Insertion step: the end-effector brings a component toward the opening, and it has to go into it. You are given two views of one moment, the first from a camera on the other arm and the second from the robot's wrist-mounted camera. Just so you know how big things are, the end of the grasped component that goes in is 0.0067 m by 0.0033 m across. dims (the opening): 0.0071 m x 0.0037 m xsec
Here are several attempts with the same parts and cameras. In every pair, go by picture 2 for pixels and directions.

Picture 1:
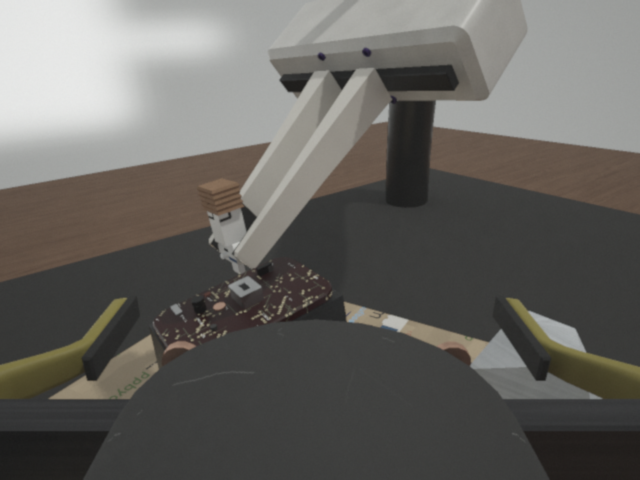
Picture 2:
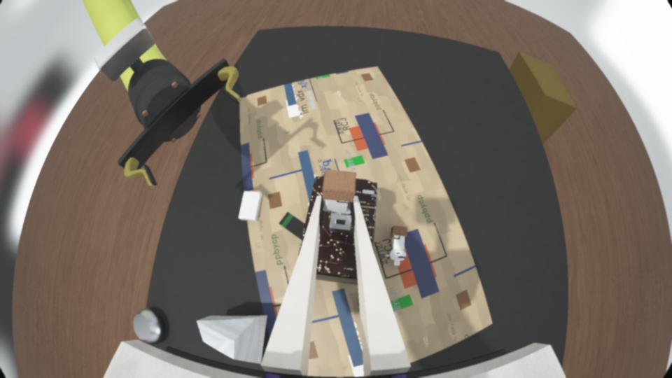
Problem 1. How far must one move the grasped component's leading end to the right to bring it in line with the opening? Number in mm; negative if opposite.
3
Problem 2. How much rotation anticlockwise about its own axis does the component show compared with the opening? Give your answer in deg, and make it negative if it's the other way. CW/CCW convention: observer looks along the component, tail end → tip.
2.7
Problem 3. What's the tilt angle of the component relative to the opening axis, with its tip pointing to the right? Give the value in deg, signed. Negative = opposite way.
-3.6

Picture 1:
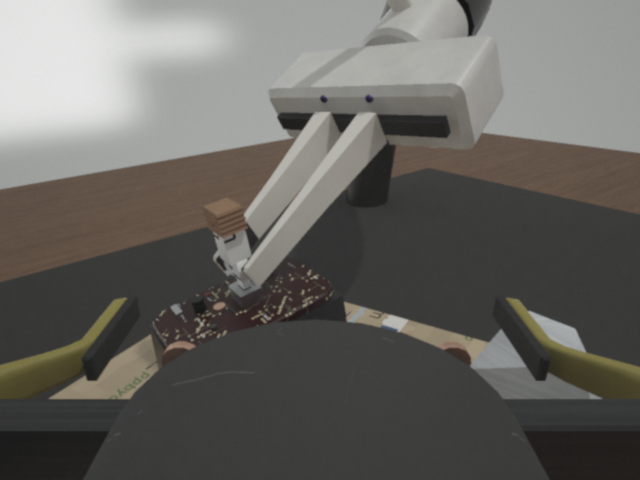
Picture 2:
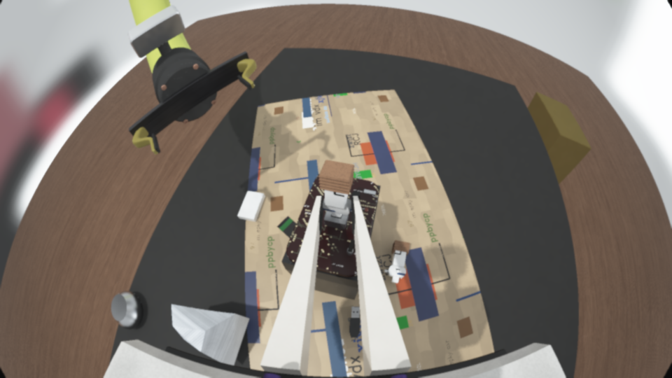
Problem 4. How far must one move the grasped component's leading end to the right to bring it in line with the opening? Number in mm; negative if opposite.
0
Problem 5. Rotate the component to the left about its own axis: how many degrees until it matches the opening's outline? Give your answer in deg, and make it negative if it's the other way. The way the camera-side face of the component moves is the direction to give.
0.0
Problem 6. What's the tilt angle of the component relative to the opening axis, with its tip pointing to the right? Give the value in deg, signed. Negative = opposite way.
0.0

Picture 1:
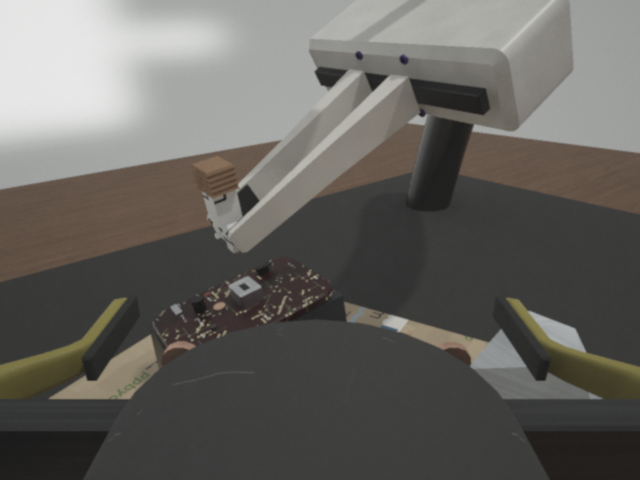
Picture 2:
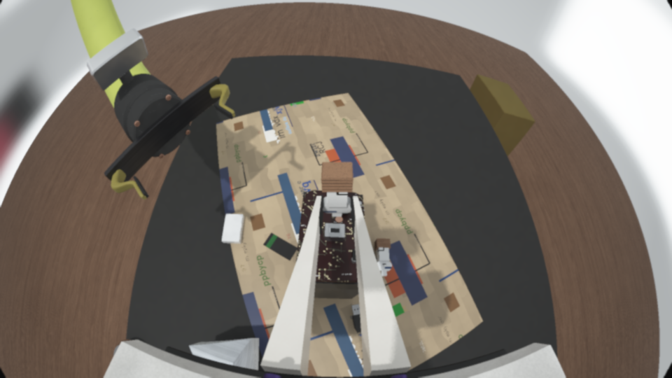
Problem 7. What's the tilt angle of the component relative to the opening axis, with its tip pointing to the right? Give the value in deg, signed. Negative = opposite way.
4.2

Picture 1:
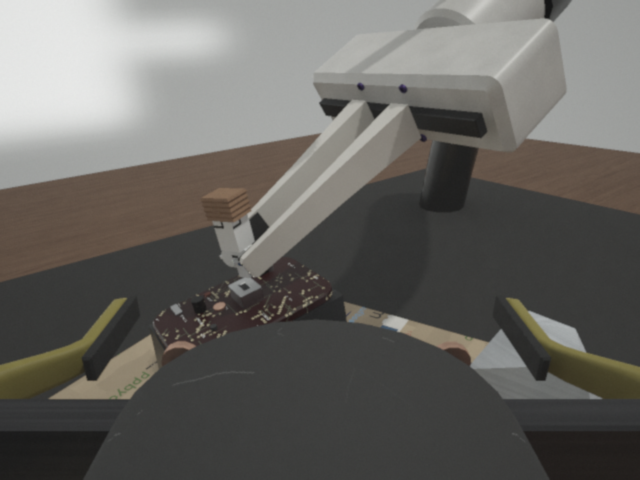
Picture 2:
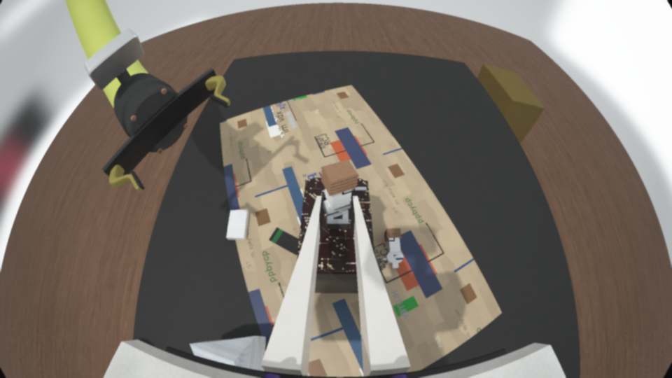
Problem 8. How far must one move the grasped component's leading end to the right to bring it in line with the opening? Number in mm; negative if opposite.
1
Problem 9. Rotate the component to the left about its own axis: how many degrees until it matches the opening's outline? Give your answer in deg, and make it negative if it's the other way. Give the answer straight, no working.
24.3
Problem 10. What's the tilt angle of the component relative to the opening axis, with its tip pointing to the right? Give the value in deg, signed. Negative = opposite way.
-2.8

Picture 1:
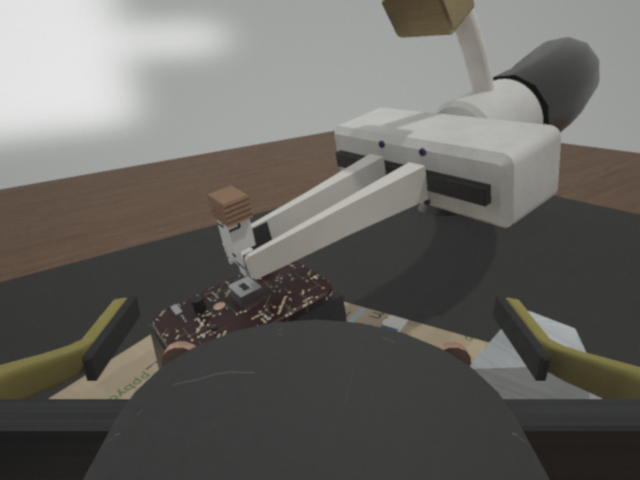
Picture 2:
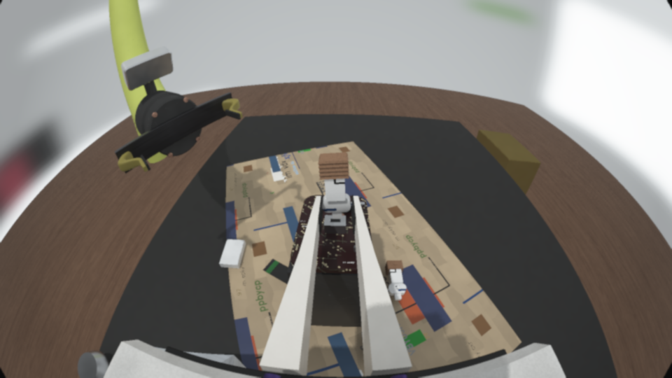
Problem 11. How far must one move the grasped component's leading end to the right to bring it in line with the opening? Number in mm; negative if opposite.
-2
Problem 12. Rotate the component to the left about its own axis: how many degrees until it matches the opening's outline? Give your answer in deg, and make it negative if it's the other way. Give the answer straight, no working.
1.4
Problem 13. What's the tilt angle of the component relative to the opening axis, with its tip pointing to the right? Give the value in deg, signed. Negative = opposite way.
3.9

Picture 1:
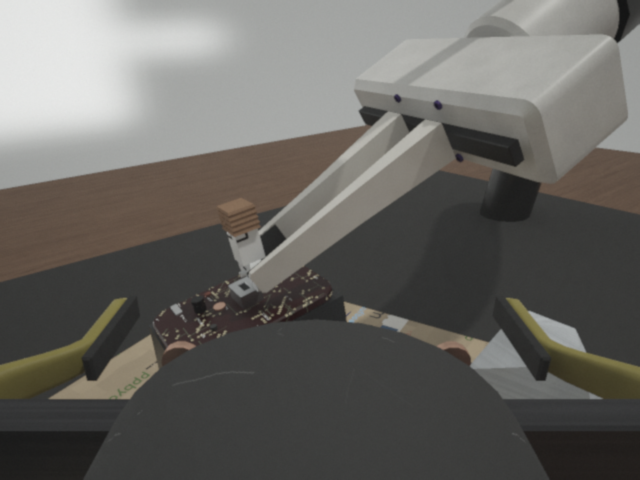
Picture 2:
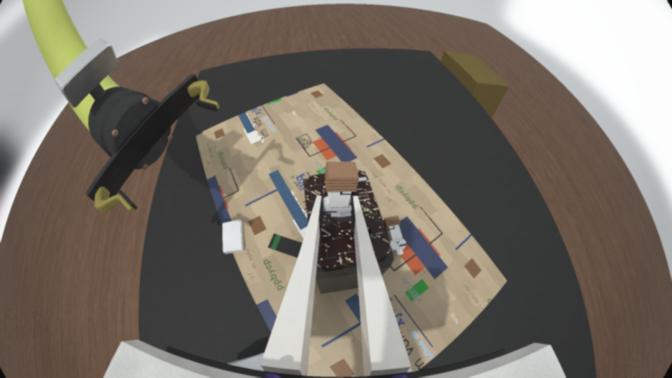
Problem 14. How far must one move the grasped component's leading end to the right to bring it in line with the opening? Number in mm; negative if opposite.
8
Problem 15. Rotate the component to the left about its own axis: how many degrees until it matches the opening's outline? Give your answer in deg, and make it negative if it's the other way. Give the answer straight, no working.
-4.3
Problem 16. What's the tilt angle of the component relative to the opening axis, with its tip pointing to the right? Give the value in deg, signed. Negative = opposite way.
-5.0
